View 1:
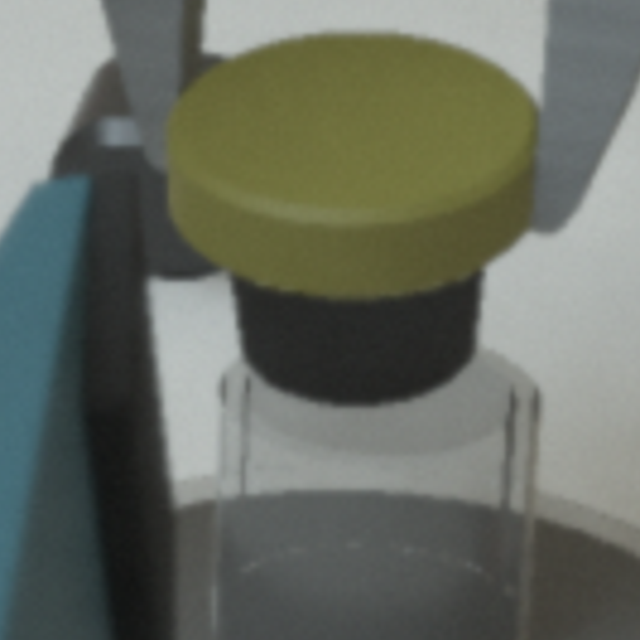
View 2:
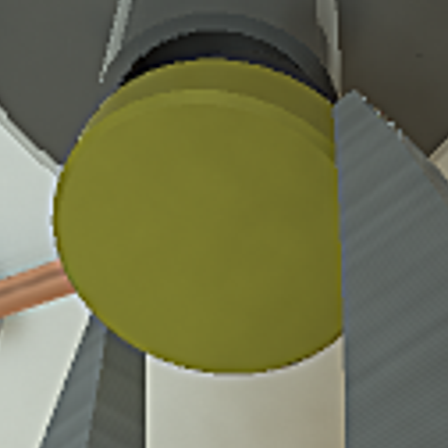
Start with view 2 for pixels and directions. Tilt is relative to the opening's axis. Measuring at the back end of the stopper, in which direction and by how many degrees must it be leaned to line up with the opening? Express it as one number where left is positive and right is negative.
-7°
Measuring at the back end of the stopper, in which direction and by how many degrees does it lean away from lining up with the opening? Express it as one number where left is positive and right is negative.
+7°
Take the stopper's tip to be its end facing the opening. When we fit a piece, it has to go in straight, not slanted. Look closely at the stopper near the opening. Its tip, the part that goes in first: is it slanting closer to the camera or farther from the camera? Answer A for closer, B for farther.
B
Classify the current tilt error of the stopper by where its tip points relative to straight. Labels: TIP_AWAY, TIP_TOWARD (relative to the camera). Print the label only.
TIP_AWAY
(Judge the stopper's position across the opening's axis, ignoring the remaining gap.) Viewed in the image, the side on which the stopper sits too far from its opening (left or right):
Right
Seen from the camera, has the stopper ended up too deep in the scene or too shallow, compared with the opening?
Too shallow
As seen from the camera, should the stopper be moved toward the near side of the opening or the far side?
far
